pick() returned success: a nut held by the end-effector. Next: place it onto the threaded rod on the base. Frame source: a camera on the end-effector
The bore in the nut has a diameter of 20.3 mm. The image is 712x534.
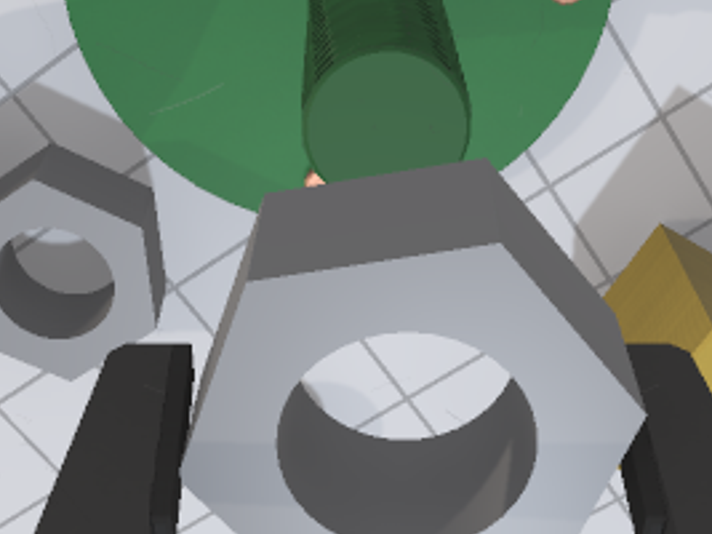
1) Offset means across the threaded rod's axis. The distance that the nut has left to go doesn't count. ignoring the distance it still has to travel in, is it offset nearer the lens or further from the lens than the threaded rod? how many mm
further from the lens, 4 mm
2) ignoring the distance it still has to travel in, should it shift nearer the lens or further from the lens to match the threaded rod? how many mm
nearer the lens, 4 mm
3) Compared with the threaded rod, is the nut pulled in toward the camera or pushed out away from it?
Pushed out
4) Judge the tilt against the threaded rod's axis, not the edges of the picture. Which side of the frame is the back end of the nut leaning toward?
Left
